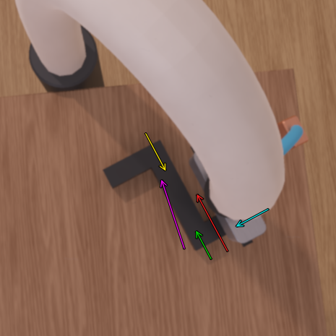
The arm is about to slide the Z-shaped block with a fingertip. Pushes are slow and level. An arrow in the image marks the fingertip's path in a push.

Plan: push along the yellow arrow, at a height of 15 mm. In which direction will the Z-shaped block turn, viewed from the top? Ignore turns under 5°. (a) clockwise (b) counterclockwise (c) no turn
c
